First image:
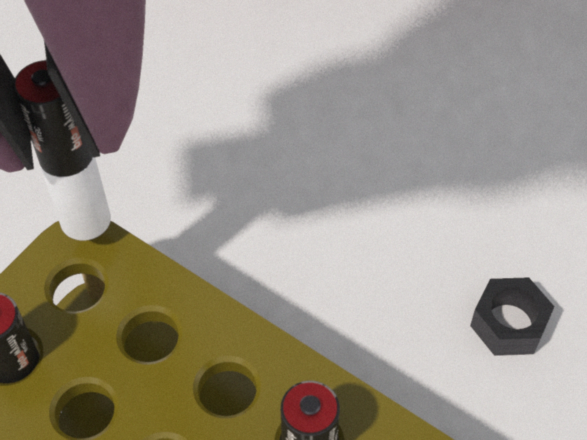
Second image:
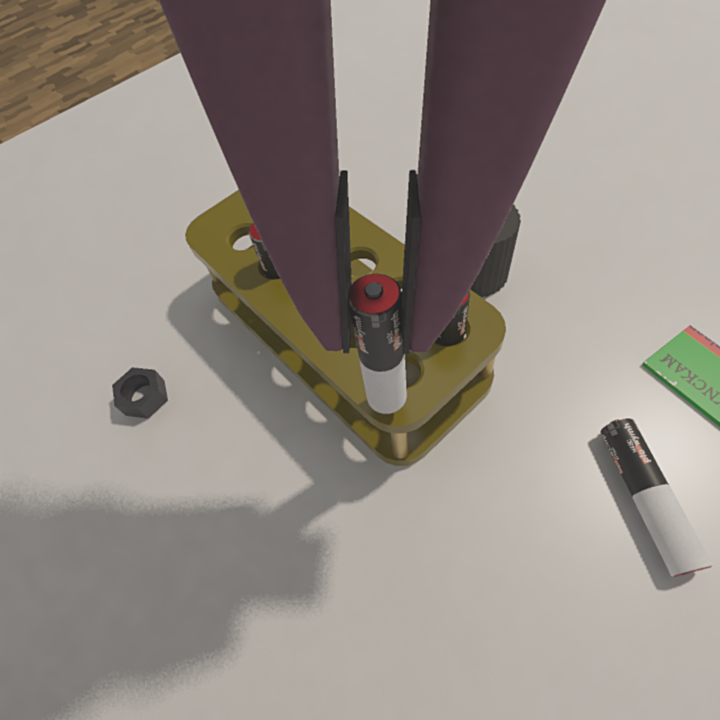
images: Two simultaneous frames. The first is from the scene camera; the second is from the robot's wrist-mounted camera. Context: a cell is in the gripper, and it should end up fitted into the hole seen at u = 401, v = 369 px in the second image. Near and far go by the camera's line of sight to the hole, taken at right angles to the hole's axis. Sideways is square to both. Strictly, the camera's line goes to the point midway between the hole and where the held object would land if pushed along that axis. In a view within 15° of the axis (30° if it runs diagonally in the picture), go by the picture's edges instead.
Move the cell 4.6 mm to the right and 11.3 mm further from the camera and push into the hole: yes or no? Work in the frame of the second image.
Yes. It's already straight, so go ahead.
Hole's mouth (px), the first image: (76, 285)
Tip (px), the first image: (85, 220)
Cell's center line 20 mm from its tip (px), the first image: (68, 163)
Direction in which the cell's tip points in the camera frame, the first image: [0.01, 0.55, 0.83]
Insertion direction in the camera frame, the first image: [0.01, 0.55, 0.83]
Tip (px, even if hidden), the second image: (386, 396)
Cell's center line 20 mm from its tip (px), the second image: (381, 357)
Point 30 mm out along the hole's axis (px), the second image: (397, 306)
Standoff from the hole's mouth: 6.1 mm
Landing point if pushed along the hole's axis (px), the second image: (387, 406)
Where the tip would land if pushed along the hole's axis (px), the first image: (90, 235)
